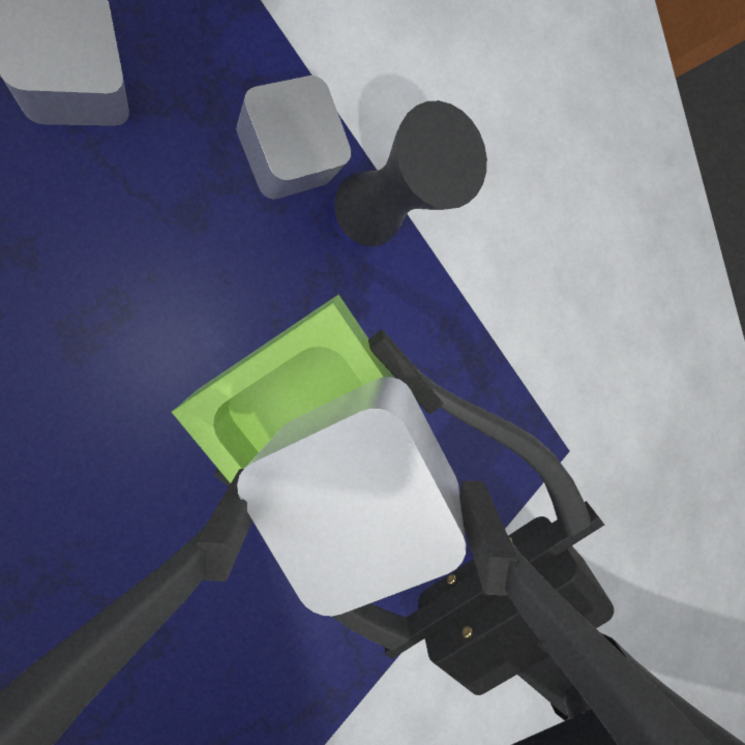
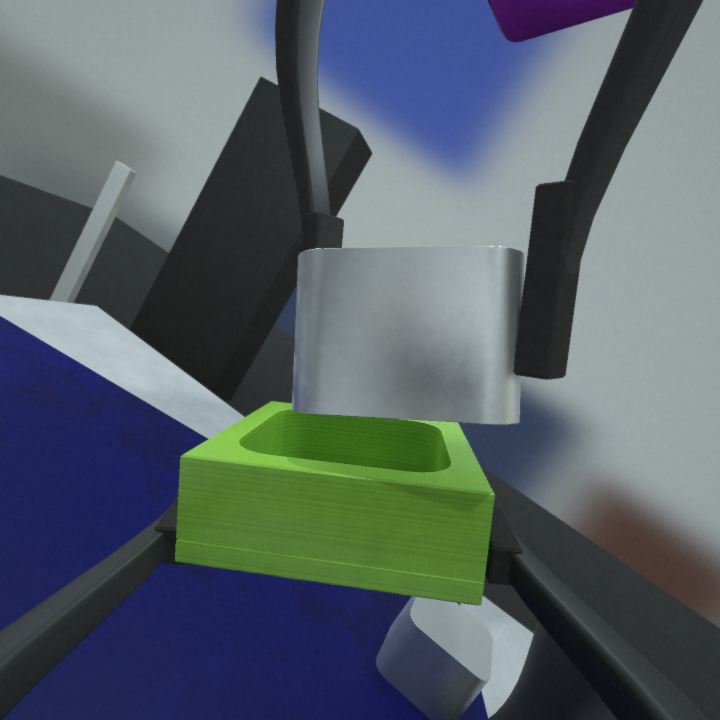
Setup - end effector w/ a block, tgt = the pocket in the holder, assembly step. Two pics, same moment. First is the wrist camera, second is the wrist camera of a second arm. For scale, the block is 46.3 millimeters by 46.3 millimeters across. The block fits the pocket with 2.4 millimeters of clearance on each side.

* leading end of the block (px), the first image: [366, 464]
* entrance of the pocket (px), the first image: [308, 438]
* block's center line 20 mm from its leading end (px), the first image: [357, 494]
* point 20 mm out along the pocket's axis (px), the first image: [299, 466]
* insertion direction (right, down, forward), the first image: [0.00, -0.28, 0.96]
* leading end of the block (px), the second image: [407, 409]
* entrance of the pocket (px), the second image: [351, 434]
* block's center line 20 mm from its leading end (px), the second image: [410, 325]
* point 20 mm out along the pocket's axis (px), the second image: [358, 361]
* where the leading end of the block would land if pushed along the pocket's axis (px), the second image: [403, 455]
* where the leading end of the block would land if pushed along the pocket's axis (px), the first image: [367, 449]

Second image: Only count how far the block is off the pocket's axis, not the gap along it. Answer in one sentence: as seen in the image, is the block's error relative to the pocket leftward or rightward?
Its error is rightward.

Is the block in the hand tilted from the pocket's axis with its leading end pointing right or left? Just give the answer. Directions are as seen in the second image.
right

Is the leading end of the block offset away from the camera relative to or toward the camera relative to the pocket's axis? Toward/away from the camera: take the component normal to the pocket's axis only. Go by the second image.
toward

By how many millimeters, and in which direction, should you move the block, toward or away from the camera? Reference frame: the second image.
14.6 mm away from the camera

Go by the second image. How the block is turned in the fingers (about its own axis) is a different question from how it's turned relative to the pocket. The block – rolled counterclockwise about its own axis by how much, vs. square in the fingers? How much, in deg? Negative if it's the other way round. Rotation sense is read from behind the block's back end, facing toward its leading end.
+31

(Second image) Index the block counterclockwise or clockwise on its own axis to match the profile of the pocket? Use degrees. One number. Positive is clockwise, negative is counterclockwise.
-6

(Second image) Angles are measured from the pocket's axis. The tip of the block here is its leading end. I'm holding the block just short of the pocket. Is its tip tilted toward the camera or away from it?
Toward the camera.

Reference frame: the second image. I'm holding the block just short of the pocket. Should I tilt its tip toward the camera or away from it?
Away from the camera.
